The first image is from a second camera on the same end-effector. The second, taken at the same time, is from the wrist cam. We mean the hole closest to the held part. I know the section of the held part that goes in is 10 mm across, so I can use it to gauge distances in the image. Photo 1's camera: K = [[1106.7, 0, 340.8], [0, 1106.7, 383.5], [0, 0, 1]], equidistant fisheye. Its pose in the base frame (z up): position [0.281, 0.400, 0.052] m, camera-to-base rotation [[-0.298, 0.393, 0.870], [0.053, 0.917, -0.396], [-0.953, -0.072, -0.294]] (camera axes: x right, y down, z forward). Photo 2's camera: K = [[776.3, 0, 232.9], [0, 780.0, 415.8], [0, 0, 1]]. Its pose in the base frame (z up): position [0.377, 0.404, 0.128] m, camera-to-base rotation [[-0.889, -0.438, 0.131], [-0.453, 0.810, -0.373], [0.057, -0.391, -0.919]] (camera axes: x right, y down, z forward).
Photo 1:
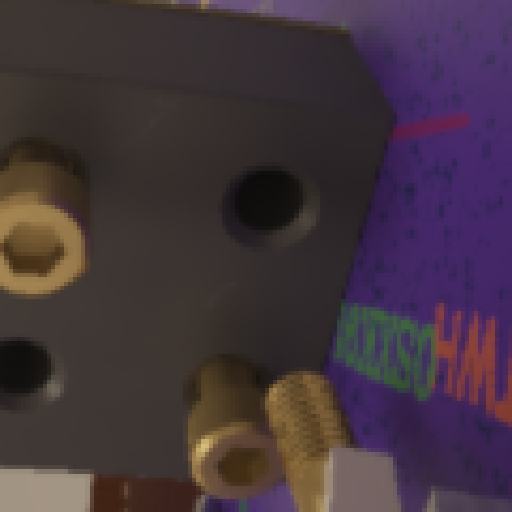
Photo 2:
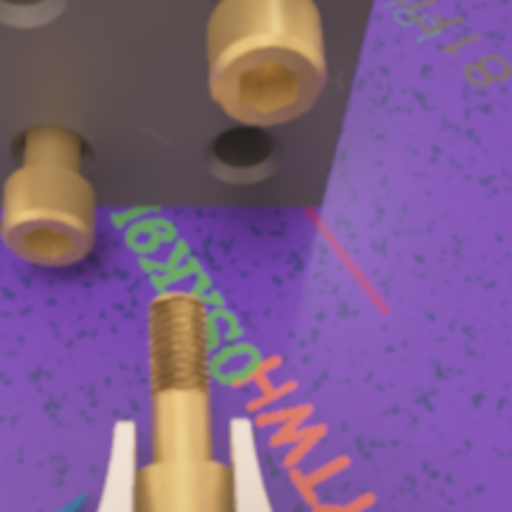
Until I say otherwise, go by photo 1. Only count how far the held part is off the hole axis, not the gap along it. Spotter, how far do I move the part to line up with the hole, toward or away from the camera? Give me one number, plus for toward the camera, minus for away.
+12.5 mm
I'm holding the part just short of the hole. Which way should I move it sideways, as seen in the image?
Right.
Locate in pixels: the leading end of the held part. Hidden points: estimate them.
(301, 400)
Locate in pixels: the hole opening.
(270, 207)
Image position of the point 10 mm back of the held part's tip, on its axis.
(318, 447)
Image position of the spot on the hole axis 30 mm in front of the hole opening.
(304, 320)
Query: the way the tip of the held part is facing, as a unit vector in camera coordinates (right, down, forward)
[-0.24, -0.59, 0.77]
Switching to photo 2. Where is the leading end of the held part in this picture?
(176, 305)
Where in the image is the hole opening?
(243, 156)
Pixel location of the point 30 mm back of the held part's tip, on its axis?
(183, 476)
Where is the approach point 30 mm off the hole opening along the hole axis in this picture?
(252, 298)
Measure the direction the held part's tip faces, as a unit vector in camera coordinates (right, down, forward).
[-0.06, -0.94, 0.35]
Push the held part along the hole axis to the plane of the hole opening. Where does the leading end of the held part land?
(174, 165)
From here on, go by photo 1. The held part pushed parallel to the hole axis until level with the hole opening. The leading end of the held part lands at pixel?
(269, 280)
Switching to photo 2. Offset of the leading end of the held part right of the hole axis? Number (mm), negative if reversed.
-12.7
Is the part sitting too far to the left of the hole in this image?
Yes
